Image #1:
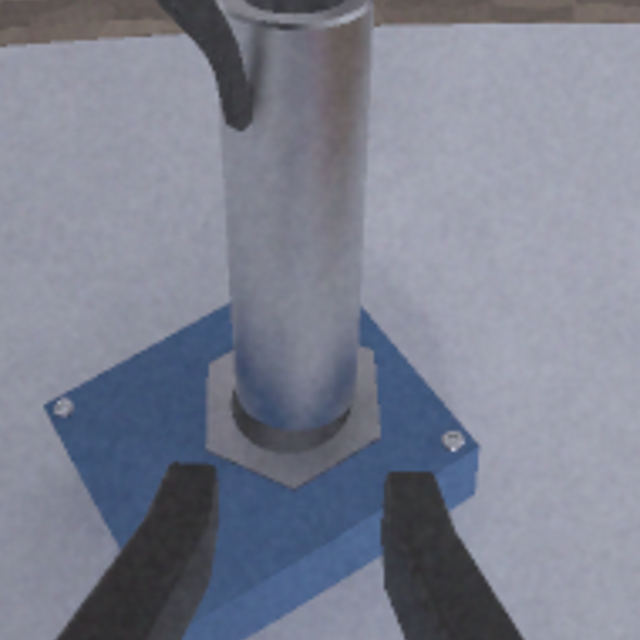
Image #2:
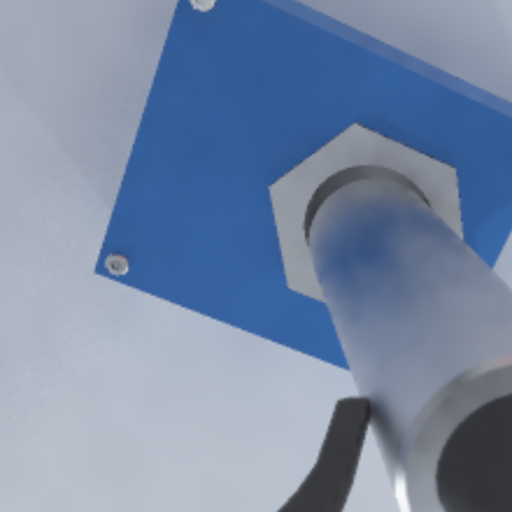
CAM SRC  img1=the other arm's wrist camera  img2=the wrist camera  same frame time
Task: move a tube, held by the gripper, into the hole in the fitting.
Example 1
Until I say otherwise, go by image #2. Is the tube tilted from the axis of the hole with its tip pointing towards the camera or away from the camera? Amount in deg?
away, 6°
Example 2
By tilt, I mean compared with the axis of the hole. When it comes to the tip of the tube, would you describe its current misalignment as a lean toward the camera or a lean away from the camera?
Away
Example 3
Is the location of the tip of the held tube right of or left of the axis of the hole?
right
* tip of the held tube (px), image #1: (295, 385)
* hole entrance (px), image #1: (291, 399)
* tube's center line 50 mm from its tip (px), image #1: (295, 247)
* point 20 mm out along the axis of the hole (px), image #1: (283, 362)
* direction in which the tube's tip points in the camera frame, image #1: [-0.01, 0.79, 0.61]
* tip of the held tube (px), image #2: (374, 242)
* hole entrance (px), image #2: (370, 229)
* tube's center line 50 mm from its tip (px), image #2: (413, 304)
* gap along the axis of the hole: 7 mm
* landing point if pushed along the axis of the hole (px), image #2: (376, 234)
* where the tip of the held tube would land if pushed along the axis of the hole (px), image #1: (298, 397)
